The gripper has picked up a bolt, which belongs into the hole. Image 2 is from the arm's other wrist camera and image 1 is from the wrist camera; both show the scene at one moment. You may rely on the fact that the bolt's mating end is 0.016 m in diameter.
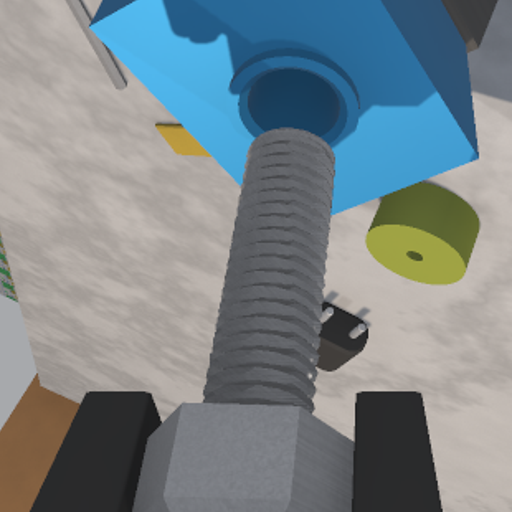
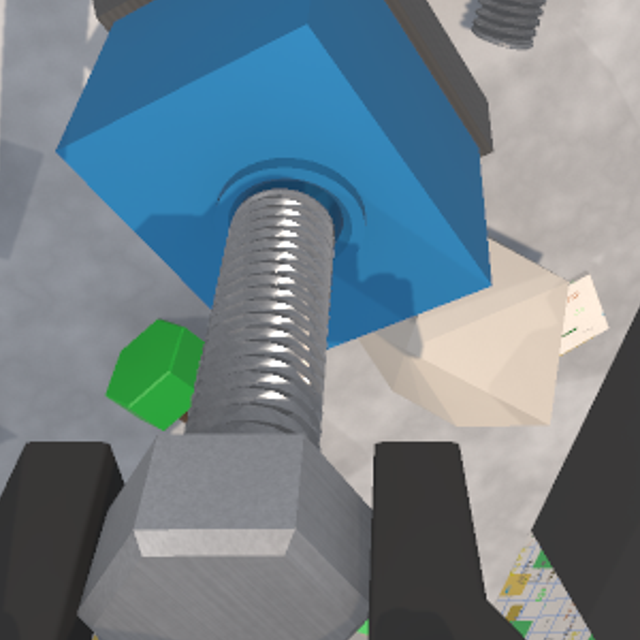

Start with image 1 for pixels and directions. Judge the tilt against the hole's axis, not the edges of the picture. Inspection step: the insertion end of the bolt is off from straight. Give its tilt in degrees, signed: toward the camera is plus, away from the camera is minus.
6°

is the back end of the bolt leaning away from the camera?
yes

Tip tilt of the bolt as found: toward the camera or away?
As found, the tip is tilted 6° toward the camera.

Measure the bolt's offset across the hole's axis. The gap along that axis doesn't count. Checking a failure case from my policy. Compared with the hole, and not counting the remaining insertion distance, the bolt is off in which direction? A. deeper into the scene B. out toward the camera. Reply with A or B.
A

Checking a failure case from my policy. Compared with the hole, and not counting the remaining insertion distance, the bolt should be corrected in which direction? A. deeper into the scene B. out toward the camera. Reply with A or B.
B

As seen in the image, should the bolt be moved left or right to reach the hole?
Left
